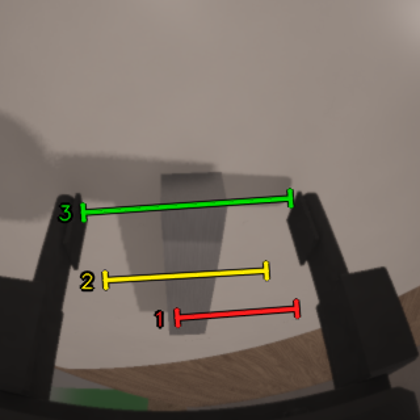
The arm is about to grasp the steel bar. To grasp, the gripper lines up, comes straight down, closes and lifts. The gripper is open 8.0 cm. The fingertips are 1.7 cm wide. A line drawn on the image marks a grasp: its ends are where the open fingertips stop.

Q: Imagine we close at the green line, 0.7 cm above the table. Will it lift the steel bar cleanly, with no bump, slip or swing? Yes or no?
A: Yes
